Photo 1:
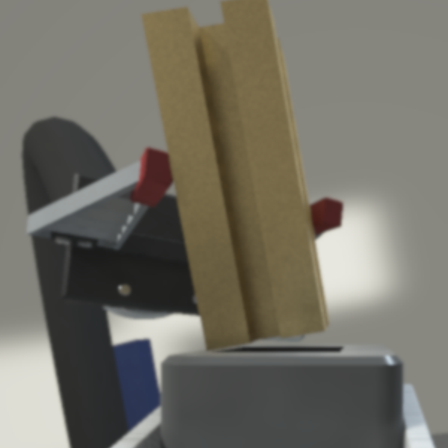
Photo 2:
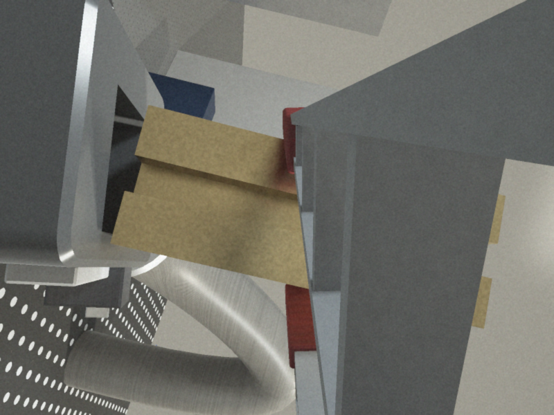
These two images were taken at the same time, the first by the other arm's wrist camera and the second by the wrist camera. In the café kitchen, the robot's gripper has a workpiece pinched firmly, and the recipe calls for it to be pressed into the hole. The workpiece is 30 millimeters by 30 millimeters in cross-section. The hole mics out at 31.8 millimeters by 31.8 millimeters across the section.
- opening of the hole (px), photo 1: (285,349)
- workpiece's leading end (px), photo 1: (275,335)
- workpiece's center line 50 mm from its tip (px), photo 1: (242,156)
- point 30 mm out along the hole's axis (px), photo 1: (285,241)
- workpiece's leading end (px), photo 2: (142,184)
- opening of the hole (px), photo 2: (130,171)
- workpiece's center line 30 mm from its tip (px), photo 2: (263,213)
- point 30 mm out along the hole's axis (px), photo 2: (252,179)
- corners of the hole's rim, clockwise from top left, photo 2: (117,84), (151,128), (140,240), (101,231)
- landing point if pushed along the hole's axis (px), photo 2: (126,183)
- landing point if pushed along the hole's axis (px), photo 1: (275,348)

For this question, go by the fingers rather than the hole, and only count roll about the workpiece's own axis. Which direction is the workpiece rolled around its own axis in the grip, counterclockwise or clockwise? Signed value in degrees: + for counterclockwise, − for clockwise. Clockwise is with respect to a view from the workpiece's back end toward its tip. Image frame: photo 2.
-32.2

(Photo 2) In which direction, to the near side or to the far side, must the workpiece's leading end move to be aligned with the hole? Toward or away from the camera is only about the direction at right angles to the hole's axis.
far side

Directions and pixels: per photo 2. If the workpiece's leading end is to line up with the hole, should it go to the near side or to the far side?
far side

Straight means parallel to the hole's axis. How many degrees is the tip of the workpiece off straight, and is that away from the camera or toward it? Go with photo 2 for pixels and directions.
2.6°, toward the camera

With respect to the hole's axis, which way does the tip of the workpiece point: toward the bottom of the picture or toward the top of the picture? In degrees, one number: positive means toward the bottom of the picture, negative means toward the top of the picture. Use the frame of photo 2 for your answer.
-10.0

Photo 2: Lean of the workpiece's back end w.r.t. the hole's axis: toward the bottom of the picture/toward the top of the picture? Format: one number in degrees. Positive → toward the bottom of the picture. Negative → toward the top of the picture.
10.0

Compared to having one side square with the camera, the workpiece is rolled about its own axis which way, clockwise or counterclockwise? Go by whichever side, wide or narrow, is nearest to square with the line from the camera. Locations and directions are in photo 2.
clockwise
